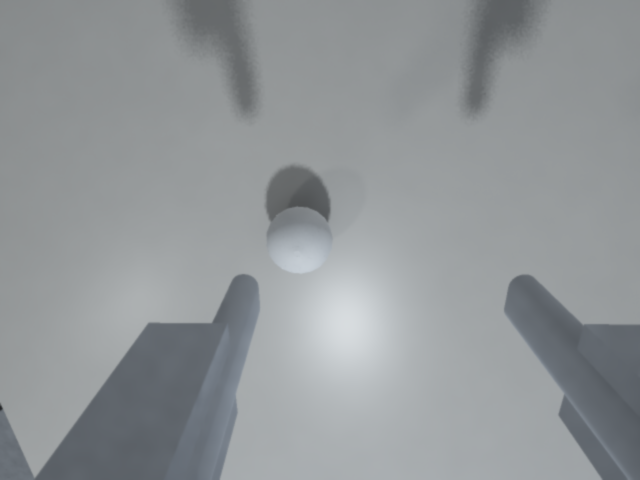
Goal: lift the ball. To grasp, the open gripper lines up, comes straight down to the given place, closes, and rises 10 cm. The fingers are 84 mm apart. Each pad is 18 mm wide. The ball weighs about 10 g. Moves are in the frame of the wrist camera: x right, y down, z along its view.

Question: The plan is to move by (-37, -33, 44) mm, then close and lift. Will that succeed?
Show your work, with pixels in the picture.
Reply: Open fingertips: (192, 209) and (377, 208)
Their height above the table: 22 mm
Way in: clear.
The fingers overlap it by 7 mm from their tips.
They only catch its edge, so the first finger pushes it aside.
Answer: No.

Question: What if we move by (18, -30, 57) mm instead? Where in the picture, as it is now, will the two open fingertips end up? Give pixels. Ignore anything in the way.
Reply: (314, 218) and (487, 217)

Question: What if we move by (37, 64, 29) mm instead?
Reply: (359, 438) and (562, 440)

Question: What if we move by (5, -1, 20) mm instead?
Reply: (280, 287) and (495, 287)

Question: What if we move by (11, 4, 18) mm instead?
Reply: (295, 299) and (513, 300)

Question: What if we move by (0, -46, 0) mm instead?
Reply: (259, 162) and (505, 161)

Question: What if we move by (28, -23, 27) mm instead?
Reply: (338, 231) and (543, 231)

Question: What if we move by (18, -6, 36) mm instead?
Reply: (313, 271) and (508, 272)
